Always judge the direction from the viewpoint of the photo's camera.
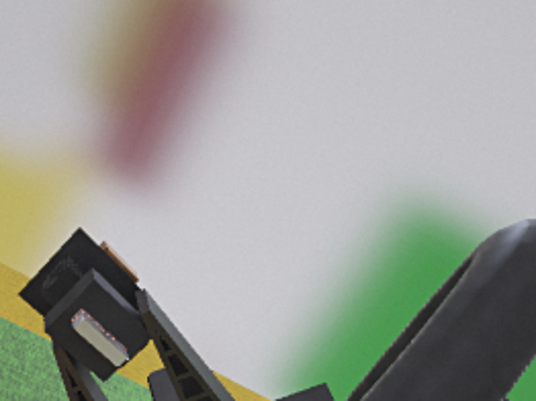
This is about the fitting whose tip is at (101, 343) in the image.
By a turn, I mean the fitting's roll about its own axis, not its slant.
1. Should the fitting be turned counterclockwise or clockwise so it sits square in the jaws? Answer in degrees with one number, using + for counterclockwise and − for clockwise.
-21
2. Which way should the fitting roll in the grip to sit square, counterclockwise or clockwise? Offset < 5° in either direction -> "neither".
Clockwise
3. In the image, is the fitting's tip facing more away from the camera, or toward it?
Toward
